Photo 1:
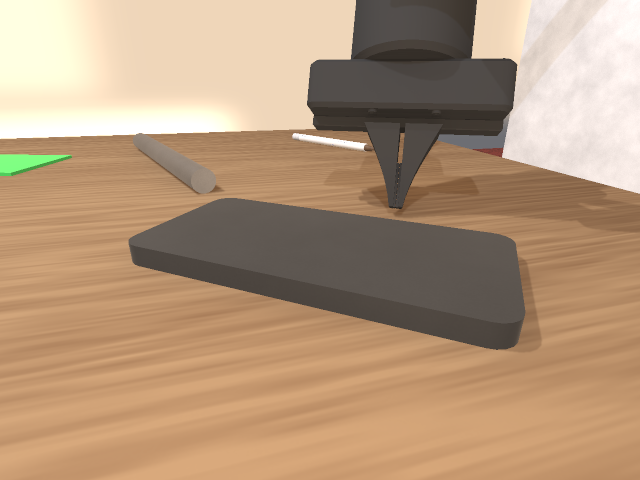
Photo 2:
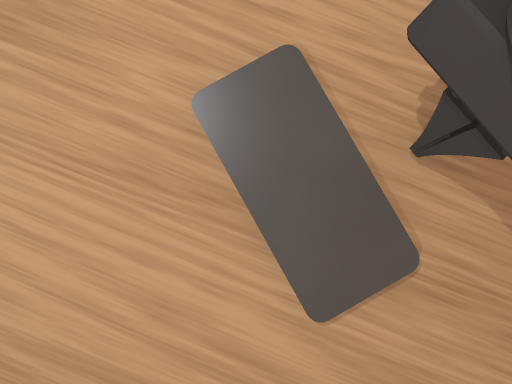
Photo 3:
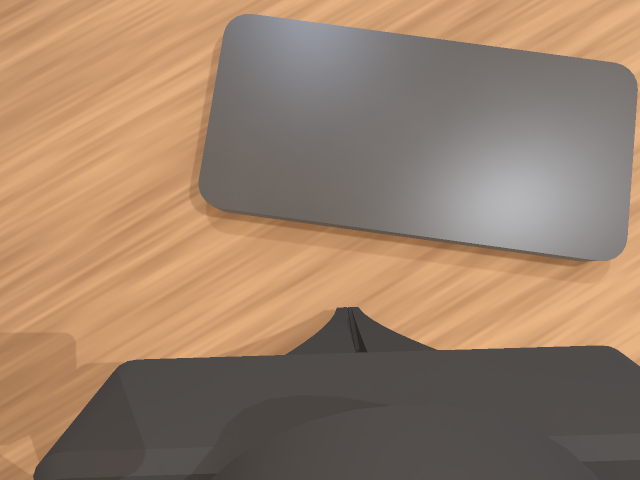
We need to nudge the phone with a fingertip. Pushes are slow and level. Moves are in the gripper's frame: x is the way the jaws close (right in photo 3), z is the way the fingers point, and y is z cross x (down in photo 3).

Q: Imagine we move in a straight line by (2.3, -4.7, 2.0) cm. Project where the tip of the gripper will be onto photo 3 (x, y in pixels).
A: (403, 176)

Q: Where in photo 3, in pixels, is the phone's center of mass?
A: (417, 138)

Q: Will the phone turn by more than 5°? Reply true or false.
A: false

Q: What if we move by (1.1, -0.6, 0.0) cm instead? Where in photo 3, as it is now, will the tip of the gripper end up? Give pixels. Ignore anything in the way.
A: (378, 300)
